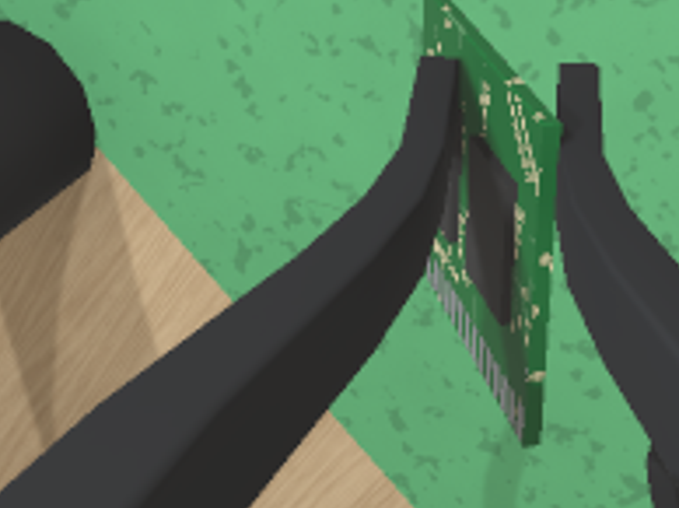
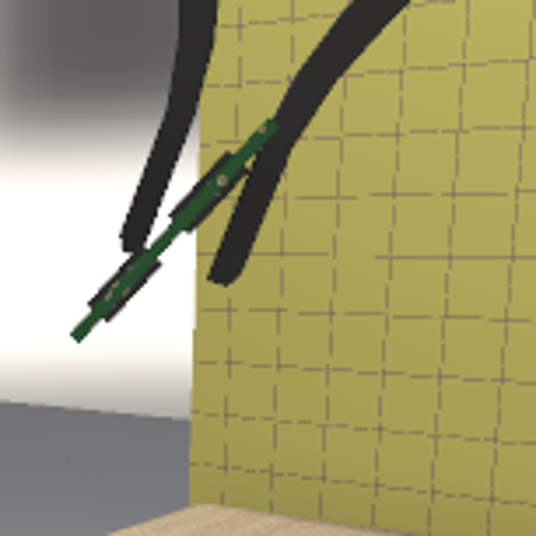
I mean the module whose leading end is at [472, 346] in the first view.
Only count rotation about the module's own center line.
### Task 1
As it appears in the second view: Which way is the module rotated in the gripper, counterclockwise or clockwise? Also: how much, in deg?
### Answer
Clockwise, 23°

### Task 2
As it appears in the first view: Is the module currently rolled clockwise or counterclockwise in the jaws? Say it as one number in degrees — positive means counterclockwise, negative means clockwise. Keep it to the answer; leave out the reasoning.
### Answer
23

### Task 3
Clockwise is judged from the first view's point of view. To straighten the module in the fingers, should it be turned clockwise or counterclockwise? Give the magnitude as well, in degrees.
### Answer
Clockwise, 23°

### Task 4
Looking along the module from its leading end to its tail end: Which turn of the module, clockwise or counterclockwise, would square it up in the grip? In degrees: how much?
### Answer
Counterclockwise, 23°
